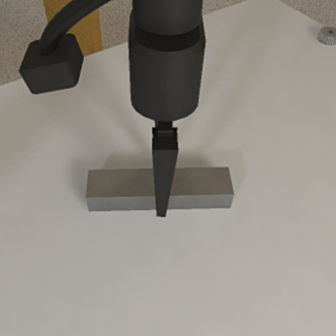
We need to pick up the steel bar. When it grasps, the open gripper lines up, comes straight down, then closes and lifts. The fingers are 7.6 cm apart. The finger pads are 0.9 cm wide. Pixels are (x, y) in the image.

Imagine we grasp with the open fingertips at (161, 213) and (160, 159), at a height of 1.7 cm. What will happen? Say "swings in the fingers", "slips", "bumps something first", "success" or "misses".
success
